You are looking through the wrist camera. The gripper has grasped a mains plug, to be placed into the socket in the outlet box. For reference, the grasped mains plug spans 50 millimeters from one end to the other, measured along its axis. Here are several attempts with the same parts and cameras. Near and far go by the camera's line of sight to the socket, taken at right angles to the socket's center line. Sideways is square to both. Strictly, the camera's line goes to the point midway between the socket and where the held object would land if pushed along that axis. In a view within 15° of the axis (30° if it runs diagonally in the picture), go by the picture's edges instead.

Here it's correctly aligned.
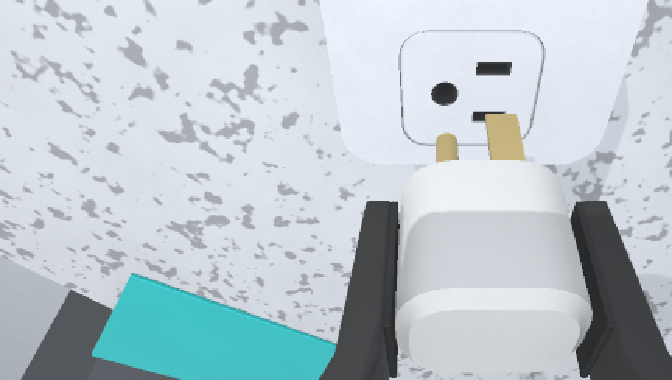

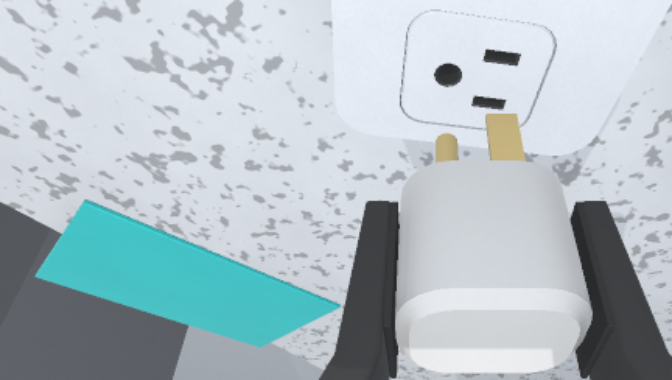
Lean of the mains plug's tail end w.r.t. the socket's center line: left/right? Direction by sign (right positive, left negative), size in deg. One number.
2
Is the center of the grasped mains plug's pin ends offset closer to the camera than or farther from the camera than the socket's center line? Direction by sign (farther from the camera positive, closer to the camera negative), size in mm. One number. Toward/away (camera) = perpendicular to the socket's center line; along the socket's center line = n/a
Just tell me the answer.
2
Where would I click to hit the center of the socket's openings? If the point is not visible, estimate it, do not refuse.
(473, 78)
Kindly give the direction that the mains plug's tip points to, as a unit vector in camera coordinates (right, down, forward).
[0.00, -0.78, 0.63]

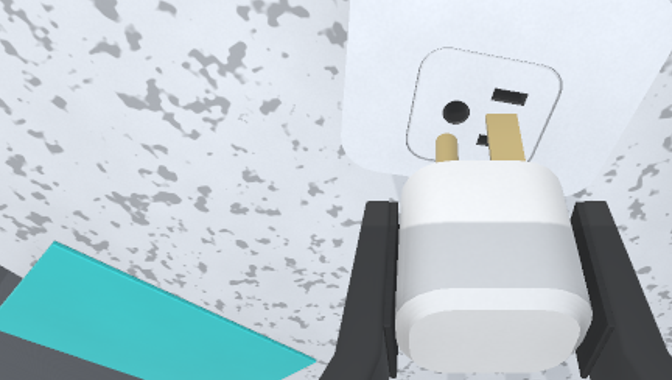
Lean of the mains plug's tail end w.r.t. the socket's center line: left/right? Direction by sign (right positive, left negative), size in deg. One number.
0
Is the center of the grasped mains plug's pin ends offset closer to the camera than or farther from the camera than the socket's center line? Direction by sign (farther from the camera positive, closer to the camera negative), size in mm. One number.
-3
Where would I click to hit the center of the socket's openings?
(480, 116)
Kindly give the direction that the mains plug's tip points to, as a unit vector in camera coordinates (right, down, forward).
[0.00, -0.78, 0.63]

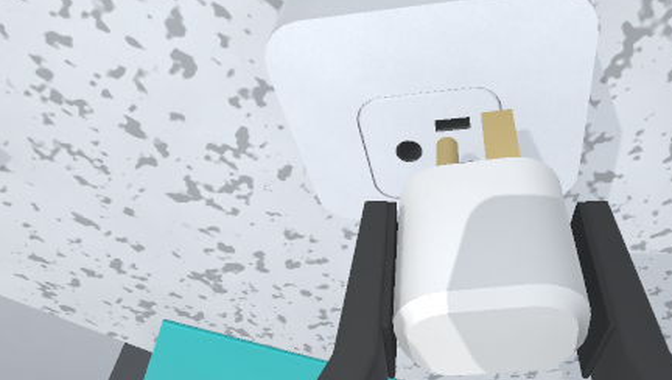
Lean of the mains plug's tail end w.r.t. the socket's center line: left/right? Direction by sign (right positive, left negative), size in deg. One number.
0
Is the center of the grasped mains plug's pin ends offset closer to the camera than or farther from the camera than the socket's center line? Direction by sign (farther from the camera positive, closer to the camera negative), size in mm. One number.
-8
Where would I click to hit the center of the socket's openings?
(433, 149)
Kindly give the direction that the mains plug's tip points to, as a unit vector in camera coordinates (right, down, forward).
[0.00, -0.78, 0.63]

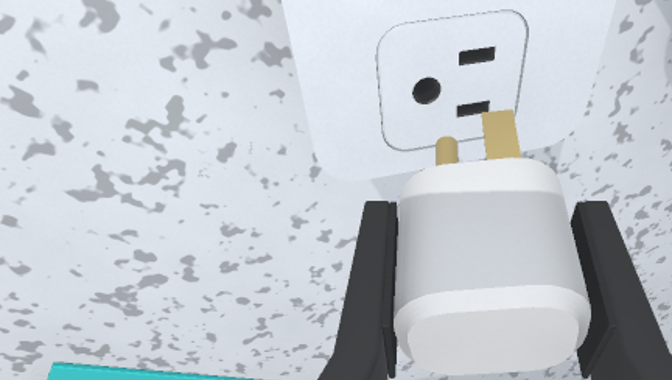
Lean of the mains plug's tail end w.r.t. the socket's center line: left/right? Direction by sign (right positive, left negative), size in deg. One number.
-14
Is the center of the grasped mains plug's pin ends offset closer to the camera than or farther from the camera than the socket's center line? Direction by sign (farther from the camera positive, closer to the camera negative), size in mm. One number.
6
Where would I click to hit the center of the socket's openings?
(452, 87)
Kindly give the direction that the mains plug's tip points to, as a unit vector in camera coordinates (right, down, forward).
[0.00, -0.78, 0.63]
